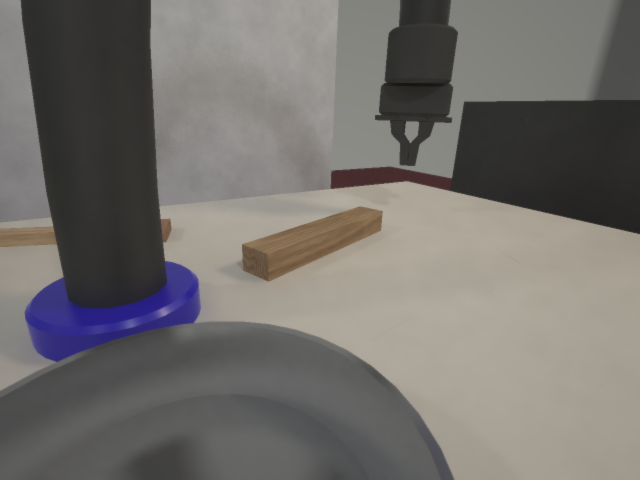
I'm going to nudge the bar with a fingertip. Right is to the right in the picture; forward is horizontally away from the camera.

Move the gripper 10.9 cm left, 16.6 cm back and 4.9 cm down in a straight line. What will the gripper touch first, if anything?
The bar
